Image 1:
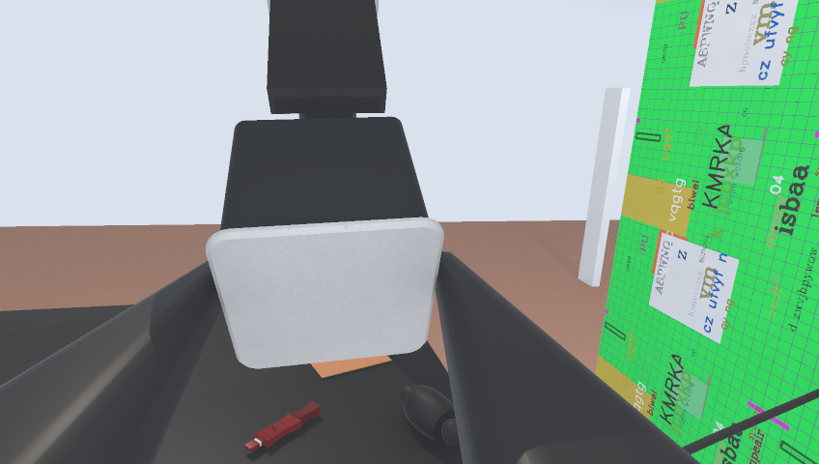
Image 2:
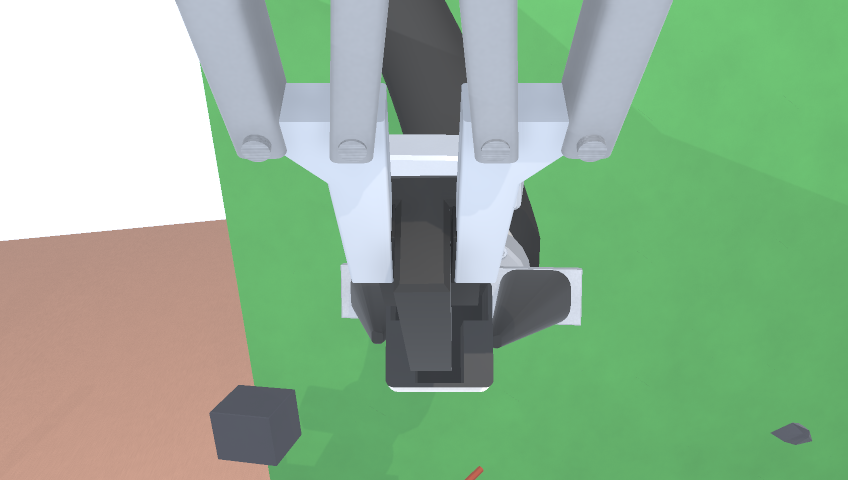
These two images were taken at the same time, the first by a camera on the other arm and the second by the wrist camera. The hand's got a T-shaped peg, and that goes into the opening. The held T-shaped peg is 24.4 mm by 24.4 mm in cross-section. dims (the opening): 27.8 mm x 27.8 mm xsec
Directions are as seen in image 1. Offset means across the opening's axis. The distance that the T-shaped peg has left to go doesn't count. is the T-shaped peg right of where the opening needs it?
yes
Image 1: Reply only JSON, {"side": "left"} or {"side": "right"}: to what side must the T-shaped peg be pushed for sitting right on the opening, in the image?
{"side": "left"}
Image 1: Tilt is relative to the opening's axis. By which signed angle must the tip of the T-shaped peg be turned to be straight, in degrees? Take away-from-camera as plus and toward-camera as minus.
-13.5°
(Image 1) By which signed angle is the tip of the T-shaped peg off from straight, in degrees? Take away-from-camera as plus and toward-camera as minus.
+13.5°
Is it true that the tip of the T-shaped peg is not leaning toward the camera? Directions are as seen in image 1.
Yes
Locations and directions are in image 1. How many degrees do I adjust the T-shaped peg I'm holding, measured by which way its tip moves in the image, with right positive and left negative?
1.8°
